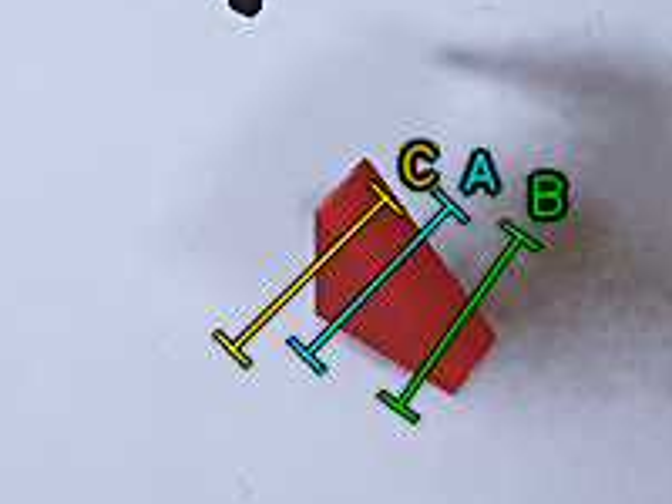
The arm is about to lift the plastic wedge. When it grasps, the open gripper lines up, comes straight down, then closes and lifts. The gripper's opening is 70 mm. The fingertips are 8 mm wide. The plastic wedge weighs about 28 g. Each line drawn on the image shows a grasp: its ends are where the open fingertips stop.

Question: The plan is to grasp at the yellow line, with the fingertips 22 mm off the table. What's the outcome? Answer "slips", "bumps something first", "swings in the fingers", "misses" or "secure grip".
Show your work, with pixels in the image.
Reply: Open fingertips: [232, 349] and [385, 198]
Way in: clear.
The fingers overlap it by 27 mm from their tips.
Width at the pads: 24 mm
Once gripped, the pads press on it about 5° from head-on.
Weight: about 28 g
Center of mass: [386, 282], 17 mm horizontally from the middle of where it's gripped
The pads can hold that.
Answer: secure grip
